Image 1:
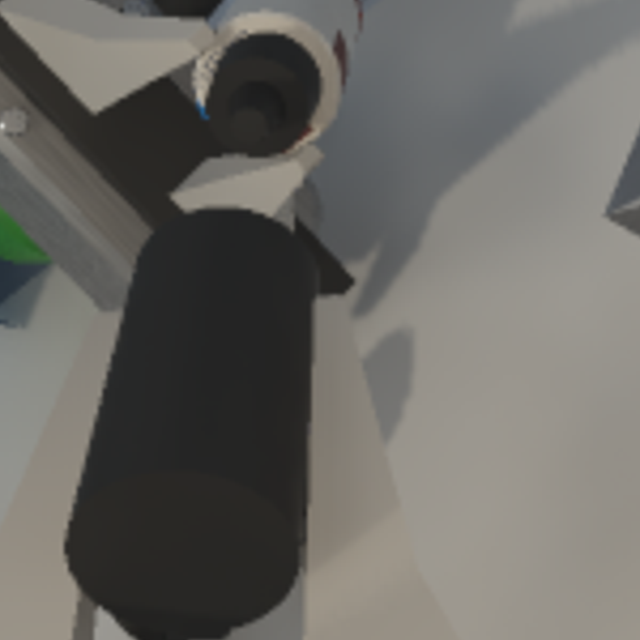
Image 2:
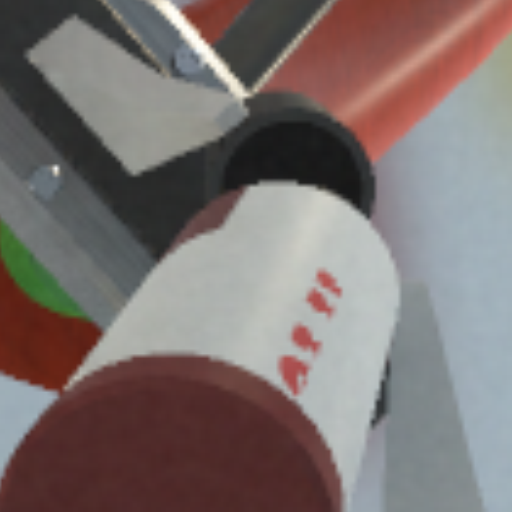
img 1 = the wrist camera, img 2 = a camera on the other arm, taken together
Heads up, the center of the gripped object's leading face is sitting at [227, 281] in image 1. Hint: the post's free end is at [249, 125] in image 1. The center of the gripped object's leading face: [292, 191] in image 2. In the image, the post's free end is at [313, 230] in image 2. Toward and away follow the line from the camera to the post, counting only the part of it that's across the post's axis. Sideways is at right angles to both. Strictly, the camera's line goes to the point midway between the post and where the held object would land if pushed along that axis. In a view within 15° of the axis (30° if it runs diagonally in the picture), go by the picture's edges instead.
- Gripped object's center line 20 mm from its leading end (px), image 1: [205, 417]
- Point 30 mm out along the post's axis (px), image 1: [209, 212]
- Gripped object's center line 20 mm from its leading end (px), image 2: [283, 172]
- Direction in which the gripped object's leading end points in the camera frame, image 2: [0.20, 0.02, -0.98]
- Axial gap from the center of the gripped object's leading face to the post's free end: 0.0293 m
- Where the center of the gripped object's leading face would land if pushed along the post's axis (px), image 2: [245, 273]
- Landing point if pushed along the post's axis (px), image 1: [263, 186]
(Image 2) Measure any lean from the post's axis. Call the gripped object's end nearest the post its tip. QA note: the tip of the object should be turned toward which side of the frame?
Left
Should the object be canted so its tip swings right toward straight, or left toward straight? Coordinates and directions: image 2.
Left
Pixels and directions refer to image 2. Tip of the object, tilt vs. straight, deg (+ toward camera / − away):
13.3°
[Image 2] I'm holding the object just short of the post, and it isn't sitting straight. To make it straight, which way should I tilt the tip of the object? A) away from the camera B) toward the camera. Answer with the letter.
A
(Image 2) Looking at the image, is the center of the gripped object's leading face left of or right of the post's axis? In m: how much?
0.0038 m left
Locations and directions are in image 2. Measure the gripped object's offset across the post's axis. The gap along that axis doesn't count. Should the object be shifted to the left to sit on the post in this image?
No
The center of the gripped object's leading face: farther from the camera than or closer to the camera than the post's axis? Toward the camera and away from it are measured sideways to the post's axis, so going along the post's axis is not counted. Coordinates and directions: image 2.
Farther
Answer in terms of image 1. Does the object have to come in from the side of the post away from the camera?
Yes
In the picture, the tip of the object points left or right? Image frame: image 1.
left
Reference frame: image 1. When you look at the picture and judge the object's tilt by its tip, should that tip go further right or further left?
The tip should go further right.
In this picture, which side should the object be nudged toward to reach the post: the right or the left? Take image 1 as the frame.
It should be nudged toward the left.
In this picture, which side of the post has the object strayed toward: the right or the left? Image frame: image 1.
It has strayed toward the right.
